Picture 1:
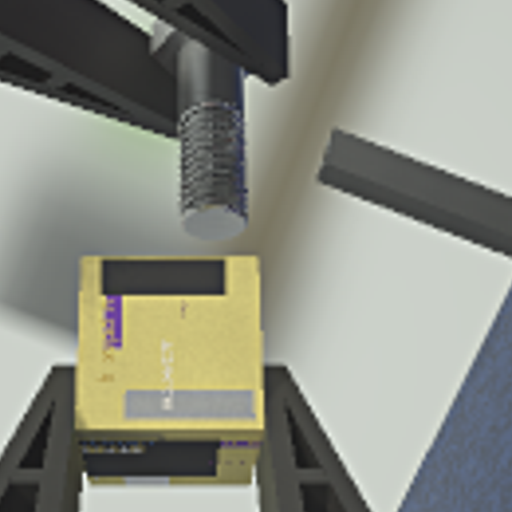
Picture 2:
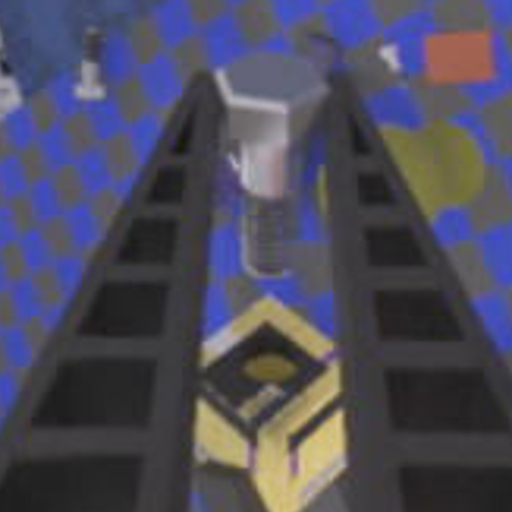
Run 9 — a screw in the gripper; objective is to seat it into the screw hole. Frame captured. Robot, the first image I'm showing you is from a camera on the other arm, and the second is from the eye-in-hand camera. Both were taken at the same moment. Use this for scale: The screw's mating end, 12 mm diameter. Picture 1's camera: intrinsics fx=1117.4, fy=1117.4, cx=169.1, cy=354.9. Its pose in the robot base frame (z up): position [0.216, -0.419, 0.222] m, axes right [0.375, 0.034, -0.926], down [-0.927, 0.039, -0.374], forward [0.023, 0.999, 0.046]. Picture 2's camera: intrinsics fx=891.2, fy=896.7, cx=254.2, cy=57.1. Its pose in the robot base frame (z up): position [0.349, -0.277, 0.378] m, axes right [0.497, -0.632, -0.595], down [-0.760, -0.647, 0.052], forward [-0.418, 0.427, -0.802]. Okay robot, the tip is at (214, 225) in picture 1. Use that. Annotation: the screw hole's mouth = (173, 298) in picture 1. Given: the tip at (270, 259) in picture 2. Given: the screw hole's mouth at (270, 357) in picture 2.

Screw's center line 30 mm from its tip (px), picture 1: (211, 79)
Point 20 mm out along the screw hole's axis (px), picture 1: (173, 189)
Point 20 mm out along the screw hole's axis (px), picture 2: (270, 284)
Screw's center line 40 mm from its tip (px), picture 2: (271, 93)
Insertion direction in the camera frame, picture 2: [0.01, 0.86, 0.50]
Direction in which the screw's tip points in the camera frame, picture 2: [0.01, 0.86, 0.50]
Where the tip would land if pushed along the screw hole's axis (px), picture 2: (270, 320)
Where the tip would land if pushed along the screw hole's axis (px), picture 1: (215, 316)
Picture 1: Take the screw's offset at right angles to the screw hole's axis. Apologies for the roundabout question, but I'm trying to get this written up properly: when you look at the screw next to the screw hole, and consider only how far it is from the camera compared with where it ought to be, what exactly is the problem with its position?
It's too far from the camera
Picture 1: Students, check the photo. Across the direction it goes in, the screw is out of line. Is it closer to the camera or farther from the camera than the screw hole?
Farther
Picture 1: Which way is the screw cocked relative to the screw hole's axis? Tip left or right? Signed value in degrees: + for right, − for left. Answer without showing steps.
0.0
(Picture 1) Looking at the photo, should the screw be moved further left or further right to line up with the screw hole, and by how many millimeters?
Further left, 6.8 mm
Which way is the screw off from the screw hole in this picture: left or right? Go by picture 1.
right
